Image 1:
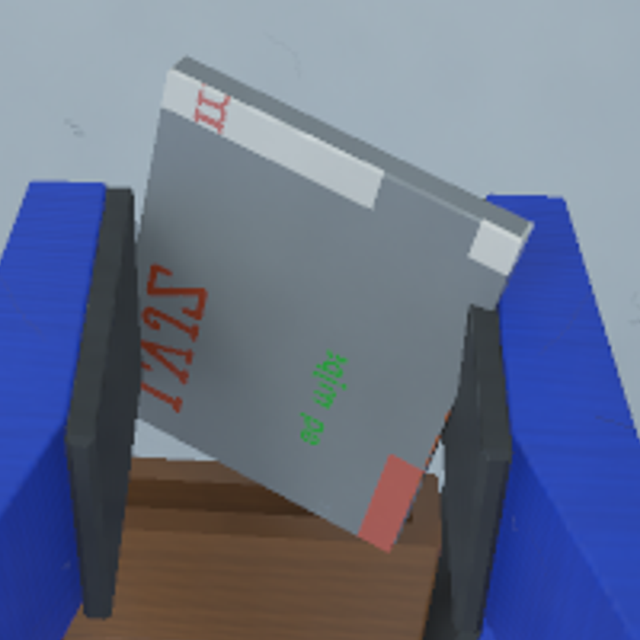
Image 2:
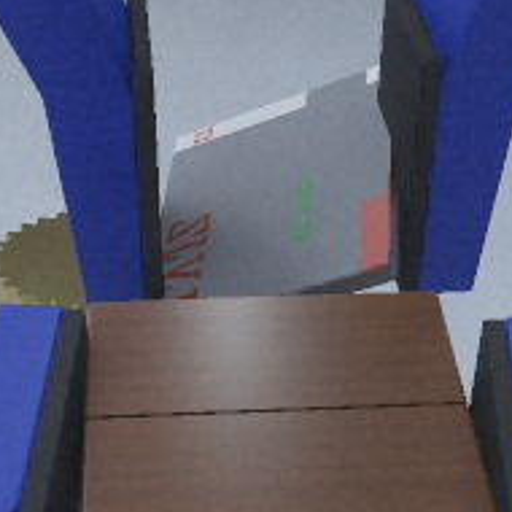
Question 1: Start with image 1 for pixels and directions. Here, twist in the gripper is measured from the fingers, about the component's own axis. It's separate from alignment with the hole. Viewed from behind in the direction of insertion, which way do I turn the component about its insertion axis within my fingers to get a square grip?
Anticlockwise

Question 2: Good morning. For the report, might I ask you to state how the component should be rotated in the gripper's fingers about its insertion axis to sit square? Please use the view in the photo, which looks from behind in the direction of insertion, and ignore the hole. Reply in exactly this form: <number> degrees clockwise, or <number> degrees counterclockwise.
25 degrees counterclockwise

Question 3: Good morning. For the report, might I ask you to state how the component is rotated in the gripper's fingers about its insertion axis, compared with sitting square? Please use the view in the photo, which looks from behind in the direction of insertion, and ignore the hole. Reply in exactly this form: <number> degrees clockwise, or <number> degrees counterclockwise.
25 degrees clockwise

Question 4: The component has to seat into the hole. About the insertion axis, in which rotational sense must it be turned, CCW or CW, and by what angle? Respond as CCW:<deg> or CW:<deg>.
CCW:25

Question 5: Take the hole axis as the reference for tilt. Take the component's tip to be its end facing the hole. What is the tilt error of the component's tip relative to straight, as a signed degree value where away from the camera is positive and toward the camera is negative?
+3°

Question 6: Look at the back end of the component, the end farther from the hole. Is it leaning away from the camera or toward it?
Toward it

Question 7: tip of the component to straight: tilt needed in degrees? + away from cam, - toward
-3°

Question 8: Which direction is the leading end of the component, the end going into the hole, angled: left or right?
left
